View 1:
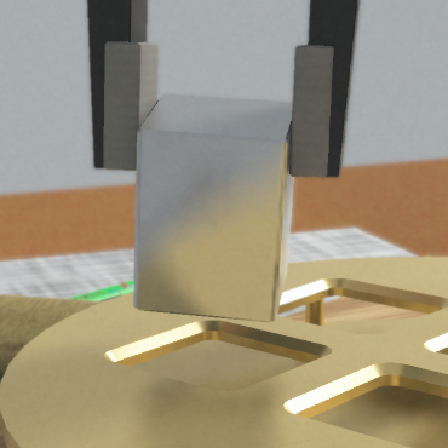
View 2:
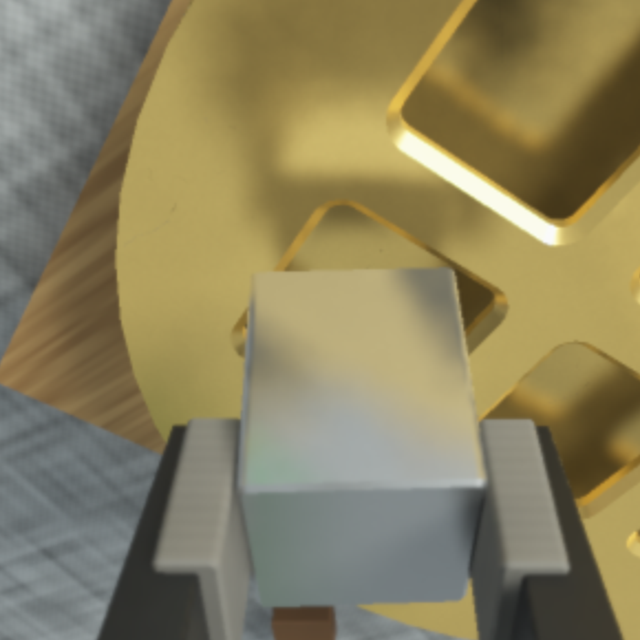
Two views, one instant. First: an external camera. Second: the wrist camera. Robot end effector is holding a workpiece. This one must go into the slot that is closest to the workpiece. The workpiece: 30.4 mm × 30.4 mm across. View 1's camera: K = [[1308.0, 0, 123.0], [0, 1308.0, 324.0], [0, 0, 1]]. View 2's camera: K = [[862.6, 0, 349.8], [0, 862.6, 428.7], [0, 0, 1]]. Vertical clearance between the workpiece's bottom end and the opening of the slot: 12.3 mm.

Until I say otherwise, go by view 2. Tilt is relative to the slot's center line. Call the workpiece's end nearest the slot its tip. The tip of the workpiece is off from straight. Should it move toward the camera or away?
away
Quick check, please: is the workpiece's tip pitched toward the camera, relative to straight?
Yes
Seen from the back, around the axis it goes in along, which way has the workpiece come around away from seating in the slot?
Counterclockwise
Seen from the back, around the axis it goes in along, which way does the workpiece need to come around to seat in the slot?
Clockwise
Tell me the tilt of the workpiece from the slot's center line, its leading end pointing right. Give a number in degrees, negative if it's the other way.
-4.2
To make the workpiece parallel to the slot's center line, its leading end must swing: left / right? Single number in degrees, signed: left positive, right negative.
-4.2
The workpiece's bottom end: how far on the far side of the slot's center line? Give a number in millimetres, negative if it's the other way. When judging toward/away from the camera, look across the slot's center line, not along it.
-6.2
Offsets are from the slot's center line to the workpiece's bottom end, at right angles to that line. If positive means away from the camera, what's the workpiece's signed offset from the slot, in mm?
-6.2 mm
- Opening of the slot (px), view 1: [217, 352]
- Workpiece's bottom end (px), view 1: [212, 290]
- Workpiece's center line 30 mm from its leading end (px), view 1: [219, 158]
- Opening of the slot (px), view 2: [366, 325]
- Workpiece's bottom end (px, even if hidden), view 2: [352, 339]
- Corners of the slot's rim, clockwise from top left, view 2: [335, 203], [505, 304], [390, 423], [234, 344]
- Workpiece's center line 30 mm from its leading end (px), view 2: [359, 493]
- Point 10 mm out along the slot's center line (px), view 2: [364, 361]
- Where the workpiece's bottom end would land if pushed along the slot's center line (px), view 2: [355, 295]
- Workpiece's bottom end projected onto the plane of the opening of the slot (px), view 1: [213, 343]
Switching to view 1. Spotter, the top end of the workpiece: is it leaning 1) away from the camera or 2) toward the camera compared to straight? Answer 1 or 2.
2
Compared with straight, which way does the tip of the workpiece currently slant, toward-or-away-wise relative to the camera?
Away from the camera
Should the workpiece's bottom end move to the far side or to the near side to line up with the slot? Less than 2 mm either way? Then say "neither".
Near side
